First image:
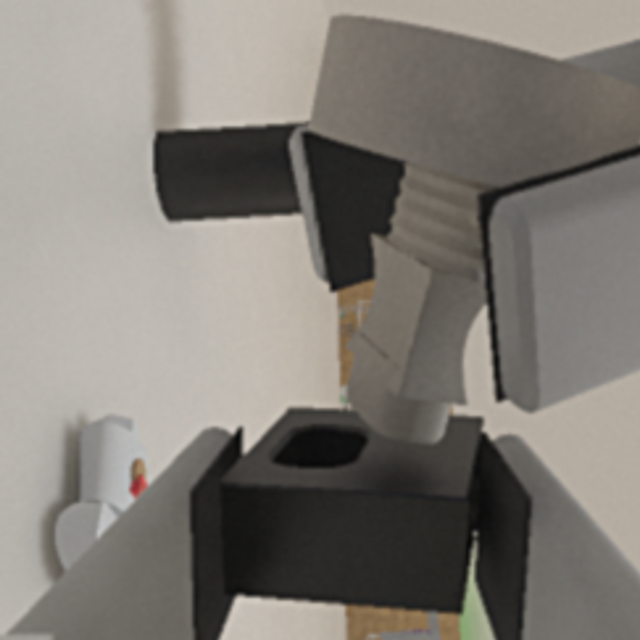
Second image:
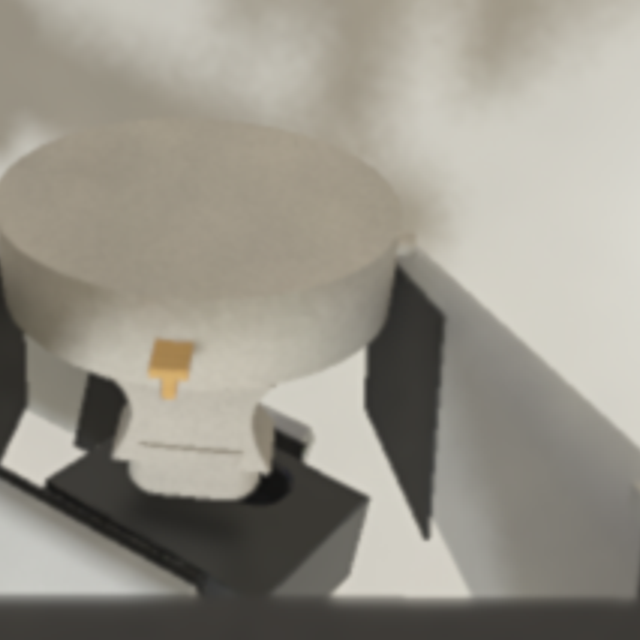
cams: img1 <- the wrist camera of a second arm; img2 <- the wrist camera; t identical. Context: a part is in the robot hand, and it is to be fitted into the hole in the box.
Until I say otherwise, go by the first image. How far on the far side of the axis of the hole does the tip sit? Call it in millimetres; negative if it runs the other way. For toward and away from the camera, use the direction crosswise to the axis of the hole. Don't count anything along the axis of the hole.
-2
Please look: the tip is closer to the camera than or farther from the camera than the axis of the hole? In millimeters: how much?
2 mm closer
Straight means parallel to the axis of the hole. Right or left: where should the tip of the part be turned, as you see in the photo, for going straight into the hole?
right
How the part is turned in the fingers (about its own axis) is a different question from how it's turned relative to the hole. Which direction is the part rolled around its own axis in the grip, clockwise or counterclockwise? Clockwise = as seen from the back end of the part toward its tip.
clockwise
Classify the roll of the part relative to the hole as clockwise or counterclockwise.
counterclockwise
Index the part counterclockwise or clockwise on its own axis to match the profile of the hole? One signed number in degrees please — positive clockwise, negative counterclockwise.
30
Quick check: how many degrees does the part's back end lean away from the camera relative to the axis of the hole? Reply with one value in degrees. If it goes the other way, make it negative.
-2
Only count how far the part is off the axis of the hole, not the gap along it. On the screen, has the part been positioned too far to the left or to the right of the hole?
It has been positioned too far to the right.
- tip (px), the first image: [391, 418]
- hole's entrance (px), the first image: [321, 444]
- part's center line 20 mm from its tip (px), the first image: [429, 276]
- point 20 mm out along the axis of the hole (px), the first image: [319, 303]
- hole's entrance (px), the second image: [228, 465]
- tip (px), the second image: [194, 469]
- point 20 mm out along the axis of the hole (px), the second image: [249, 354]
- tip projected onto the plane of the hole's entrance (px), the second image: [190, 494]
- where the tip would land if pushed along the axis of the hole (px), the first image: [391, 449]
